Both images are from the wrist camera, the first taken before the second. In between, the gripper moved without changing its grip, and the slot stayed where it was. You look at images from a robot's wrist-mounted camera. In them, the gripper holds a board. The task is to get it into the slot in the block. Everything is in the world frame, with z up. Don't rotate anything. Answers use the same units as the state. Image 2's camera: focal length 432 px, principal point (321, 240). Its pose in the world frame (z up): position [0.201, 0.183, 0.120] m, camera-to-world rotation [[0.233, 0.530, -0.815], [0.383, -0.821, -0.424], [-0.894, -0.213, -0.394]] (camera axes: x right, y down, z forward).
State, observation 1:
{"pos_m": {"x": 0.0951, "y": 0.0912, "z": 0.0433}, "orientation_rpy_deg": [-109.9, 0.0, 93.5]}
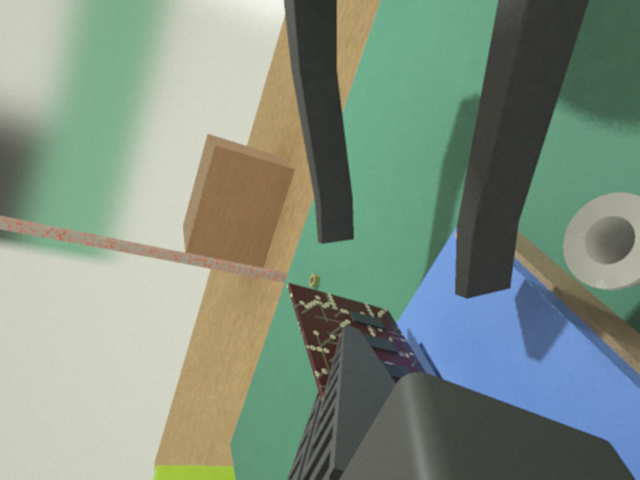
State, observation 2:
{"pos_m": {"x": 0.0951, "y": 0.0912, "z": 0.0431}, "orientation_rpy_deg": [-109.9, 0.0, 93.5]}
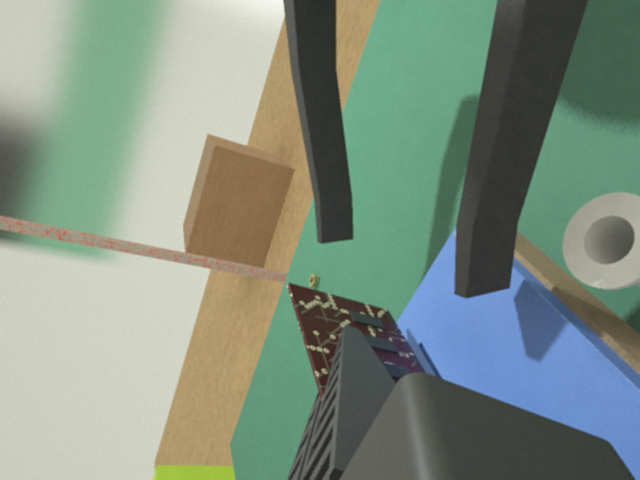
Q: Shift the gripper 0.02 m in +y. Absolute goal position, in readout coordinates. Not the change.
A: {"x": 0.0951, "y": 0.1112, "z": 0.0431}
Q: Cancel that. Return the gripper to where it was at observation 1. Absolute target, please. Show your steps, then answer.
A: Now at {"x": 0.0951, "y": 0.0912, "z": 0.0431}
Move by {"x": 0.0000, "y": 0.0000, "z": 0.0002}
x: 0.0951 + 0.0000 = 0.0951
y: 0.0912 + 0.0000 = 0.0912
z: 0.0431 + 0.0002 = 0.0433
=> {"x": 0.0951, "y": 0.0912, "z": 0.0433}
